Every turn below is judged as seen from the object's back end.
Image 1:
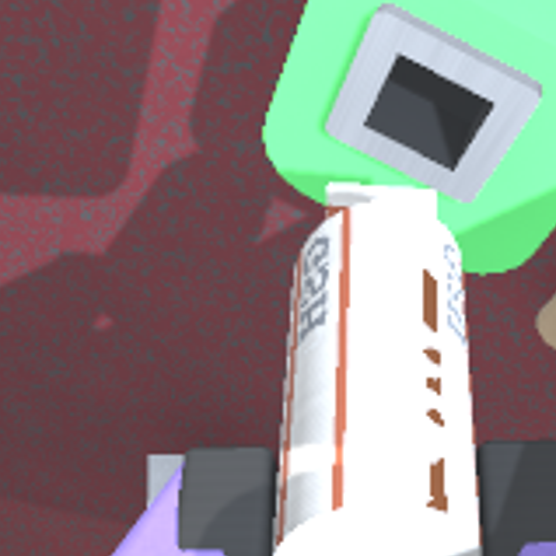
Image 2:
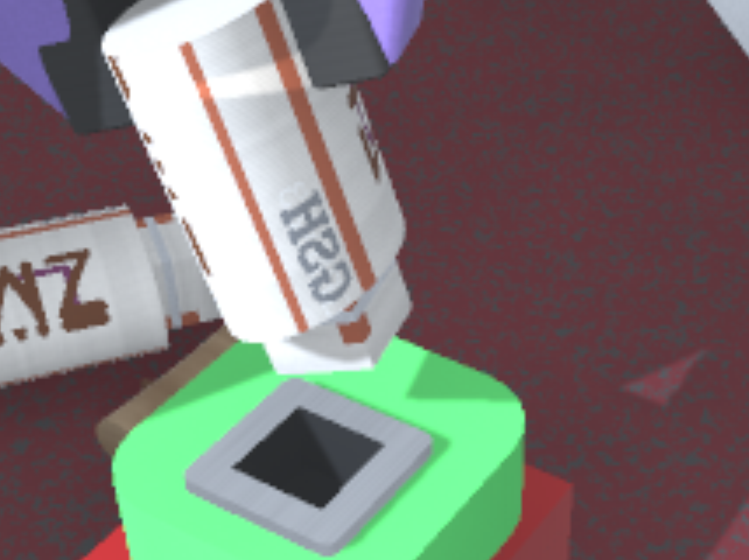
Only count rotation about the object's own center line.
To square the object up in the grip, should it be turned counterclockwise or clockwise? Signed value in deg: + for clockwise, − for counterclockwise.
-7

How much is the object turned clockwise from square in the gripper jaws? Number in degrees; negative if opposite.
7
